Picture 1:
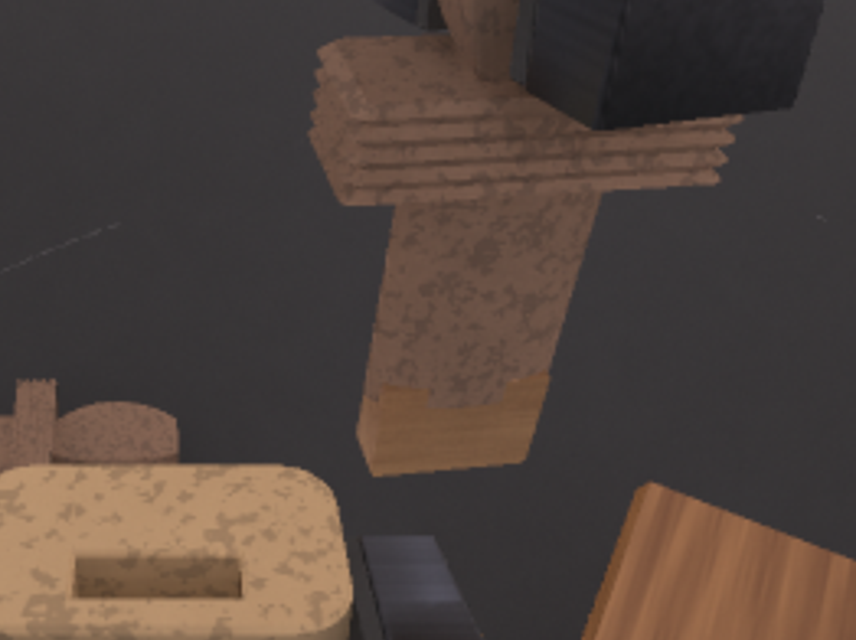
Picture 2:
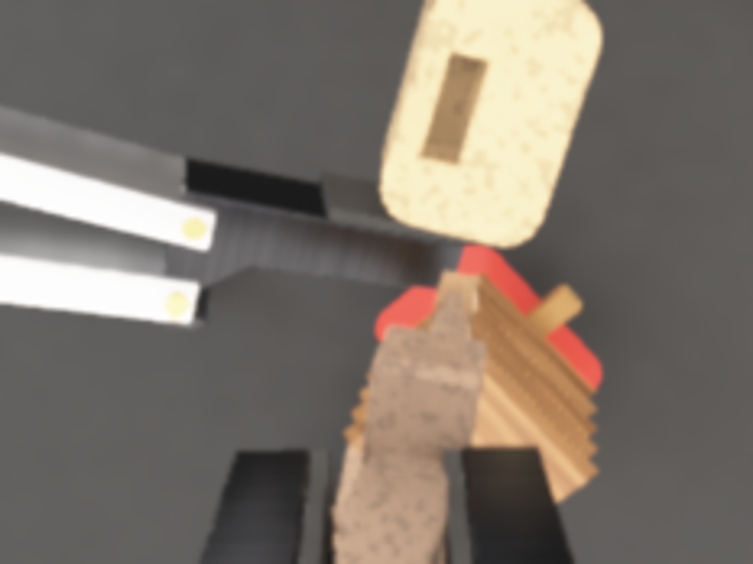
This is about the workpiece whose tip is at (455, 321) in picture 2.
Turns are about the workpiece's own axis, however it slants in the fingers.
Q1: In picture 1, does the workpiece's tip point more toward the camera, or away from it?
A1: Away
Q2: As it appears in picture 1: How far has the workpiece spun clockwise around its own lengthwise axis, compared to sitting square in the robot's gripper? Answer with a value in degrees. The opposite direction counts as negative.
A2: 8
